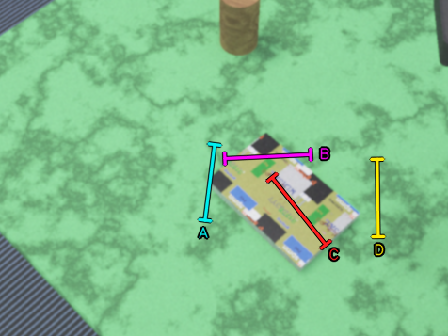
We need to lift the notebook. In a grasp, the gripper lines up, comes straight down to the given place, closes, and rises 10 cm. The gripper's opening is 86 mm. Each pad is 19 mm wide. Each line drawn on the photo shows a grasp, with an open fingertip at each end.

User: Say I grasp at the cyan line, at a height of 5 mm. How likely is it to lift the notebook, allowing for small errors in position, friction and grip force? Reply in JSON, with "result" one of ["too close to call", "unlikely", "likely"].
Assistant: {"result": "unlikely"}
